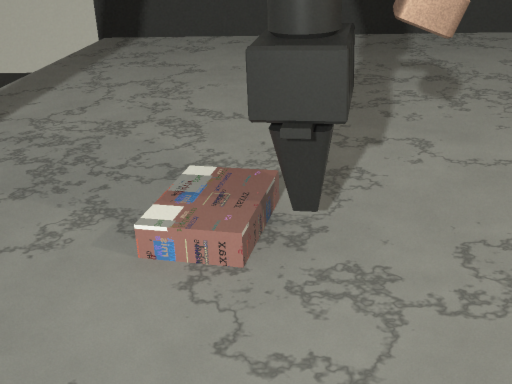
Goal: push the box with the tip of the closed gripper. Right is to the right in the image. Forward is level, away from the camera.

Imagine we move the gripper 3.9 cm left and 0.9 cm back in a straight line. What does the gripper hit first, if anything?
The box
